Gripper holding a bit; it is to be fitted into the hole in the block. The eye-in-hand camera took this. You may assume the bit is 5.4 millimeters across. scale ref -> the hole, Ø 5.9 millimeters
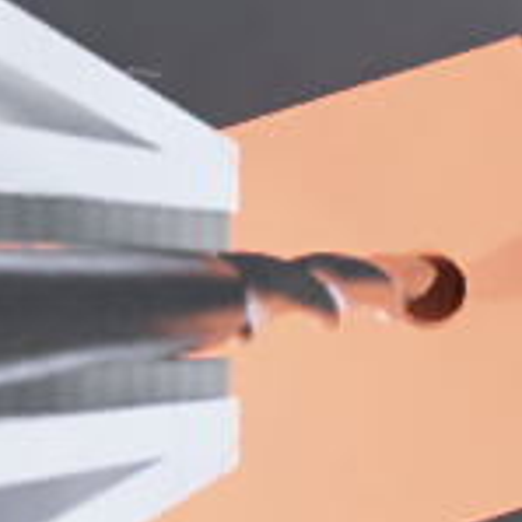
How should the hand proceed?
Swing the bit's tail end 3° away from the viewer, pivoting on its leading end. Then slide it straight in.
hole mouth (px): (429, 288)
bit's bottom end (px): (406, 286)
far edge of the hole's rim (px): (394, 286)
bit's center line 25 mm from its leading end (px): (284, 295)
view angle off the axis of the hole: 18°
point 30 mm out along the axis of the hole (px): (267, 281)
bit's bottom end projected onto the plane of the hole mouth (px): (429, 287)
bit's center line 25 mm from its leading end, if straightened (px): (263, 281)
